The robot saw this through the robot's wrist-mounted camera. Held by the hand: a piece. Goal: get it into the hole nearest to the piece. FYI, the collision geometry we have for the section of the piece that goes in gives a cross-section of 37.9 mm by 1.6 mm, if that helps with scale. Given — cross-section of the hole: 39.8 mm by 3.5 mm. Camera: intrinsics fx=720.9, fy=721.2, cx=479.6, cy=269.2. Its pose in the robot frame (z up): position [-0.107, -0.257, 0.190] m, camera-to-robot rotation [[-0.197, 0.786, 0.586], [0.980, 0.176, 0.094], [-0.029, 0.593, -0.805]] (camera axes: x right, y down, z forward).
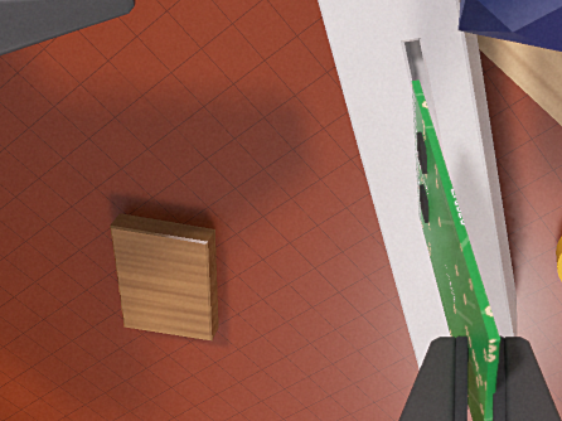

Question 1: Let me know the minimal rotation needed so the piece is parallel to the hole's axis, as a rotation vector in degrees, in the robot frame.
[18, -11, 0]

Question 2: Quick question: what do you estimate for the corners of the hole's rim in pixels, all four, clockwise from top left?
(403, 42), (419, 40), (450, 195), (436, 197)

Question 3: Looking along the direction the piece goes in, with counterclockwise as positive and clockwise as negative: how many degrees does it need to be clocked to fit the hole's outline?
9°

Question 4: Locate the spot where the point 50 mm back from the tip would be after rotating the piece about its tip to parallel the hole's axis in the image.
(388, 294)

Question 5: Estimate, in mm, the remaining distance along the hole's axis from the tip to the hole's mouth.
16.3 mm

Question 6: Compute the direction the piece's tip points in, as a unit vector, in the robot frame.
[-0.19, -0.31, -0.93]

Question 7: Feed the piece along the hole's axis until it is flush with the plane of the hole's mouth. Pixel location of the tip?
(425, 120)

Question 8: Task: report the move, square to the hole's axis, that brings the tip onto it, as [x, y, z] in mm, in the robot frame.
[0.7, 0.8, 0.0]

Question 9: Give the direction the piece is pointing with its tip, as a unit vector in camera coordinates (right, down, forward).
[-0.24, -0.75, 0.61]

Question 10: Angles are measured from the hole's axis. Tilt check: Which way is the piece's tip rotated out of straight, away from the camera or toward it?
The tip is rotated 11° toward the camera.

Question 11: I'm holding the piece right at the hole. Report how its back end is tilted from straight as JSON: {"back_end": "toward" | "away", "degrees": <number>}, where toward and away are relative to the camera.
{"back_end": "away", "degrees": 11}

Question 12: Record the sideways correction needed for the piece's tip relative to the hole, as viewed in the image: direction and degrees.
Right, 18°

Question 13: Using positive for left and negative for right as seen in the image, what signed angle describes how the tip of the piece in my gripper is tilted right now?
18°

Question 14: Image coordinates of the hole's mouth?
(428, 124)

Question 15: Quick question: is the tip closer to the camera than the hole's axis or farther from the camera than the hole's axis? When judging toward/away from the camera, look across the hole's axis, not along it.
Closer

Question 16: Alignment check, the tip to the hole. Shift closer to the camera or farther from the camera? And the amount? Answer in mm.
Farther, 0.7 mm

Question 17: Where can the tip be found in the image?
(418, 152)

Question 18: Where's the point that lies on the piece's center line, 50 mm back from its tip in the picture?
(471, 338)

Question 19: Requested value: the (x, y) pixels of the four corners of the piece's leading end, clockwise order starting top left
(411, 80), (419, 79), (424, 212), (418, 213)
